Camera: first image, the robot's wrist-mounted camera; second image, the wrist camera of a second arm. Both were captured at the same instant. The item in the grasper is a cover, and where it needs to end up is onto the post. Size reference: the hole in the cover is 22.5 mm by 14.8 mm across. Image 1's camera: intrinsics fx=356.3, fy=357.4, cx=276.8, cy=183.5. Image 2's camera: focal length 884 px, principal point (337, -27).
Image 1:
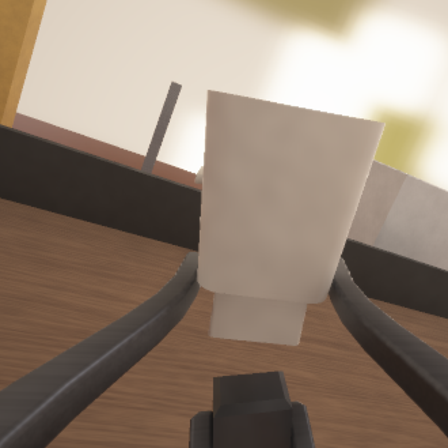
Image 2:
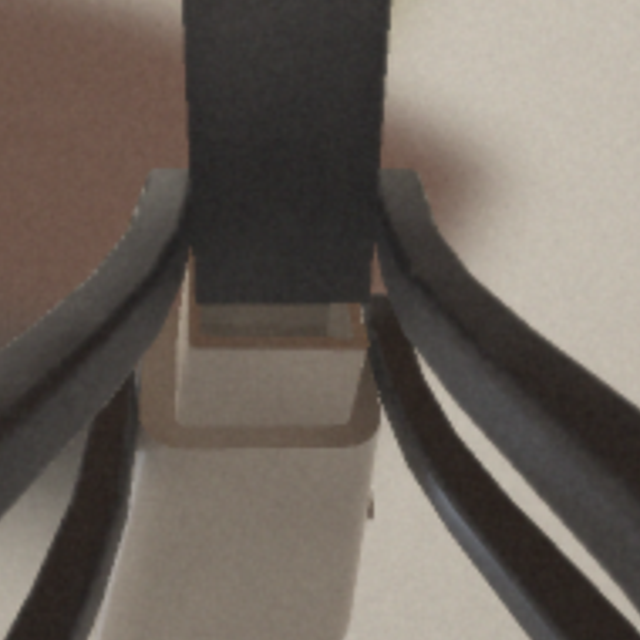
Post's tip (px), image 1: (251, 387)
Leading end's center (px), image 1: (253, 322)
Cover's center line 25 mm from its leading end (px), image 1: (267, 248)
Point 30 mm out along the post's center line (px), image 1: (254, 296)
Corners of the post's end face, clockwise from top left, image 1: (219, 376), (278, 371), (284, 398), (220, 405)
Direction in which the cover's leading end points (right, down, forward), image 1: [-0.18, 0.96, 0.21]
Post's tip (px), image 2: (283, 273)
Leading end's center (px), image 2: (275, 297)
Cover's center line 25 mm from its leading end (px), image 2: (253, 408)
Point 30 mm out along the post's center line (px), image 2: (281, 423)
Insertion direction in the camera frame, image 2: [0.04, -0.90, -0.43]
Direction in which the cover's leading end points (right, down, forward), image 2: [0.17, -0.89, -0.42]
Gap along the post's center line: 15 mm
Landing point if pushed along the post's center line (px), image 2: (275, 223)
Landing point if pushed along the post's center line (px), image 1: (251, 362)
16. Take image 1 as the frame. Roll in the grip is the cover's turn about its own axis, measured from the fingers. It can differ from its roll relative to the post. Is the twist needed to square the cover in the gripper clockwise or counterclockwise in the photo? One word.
clockwise
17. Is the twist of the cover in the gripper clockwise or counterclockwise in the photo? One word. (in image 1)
counterclockwise
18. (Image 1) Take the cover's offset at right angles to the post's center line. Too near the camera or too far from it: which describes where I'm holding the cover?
Too far from it.
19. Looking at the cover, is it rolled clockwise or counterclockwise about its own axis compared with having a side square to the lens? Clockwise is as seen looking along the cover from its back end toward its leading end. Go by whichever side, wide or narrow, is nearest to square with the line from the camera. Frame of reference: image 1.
Counterclockwise
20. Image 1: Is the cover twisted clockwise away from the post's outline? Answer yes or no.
Yes
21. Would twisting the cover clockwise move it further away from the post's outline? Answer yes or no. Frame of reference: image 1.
Yes
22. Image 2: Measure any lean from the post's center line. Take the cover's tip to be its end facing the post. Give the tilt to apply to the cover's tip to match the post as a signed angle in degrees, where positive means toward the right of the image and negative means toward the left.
-8°
